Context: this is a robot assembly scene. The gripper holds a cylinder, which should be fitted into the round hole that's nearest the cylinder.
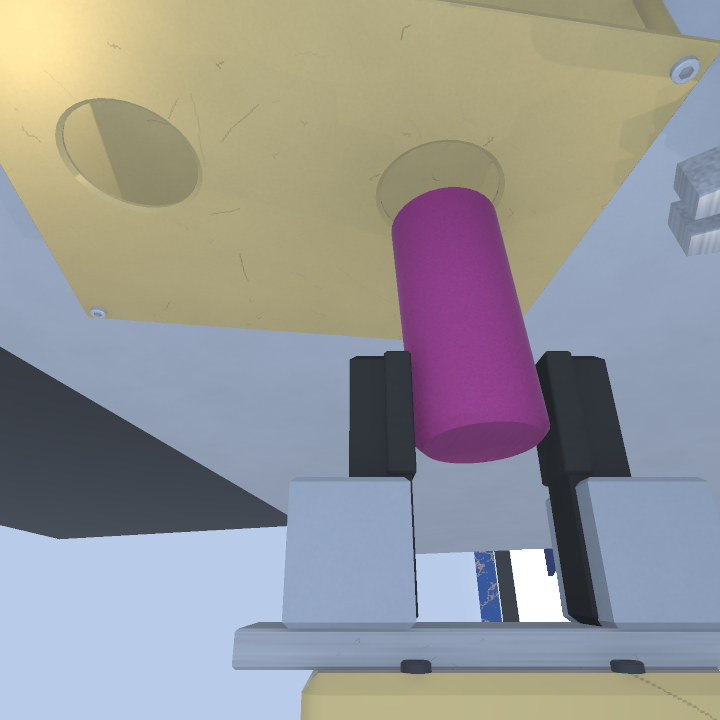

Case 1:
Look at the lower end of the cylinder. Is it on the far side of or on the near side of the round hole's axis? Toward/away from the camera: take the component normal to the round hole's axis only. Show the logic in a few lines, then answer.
Tip at (442, 223), round hole at (439, 195)
Gap along the axis ≈ 4.6 mm
Pushed straight in, it lands at (441, 211)
Its miss has a component of 16.5 px to the far side
Scale that way ≈ 2.68 px/mm
Offset = 16.5 / 2.68 = 6.2 mm
Answer: Far side
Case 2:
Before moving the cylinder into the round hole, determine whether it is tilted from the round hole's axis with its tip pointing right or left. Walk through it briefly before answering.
Tip at (442, 223)
50 mm back along its center line: (470, 382)
If it were straight, that would be at (460, 382)
The difference has a component of 10.1 px right
At about 4.43 px/mm, that's 10.1 / 4.43 = 2.3 mm
Its tail end leans asin(2.3 / 50) = 3° that way, so its tip points left
Answer: Left
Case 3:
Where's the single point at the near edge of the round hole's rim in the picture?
(433, 145)
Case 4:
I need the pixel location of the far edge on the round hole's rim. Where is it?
(443, 235)
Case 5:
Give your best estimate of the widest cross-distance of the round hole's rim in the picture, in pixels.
121
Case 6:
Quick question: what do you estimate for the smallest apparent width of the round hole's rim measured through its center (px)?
90
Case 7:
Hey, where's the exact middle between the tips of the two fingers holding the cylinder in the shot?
(471, 363)
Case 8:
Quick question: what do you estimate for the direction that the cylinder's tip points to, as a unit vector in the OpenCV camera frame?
[-0.05, -0.87, 0.50]
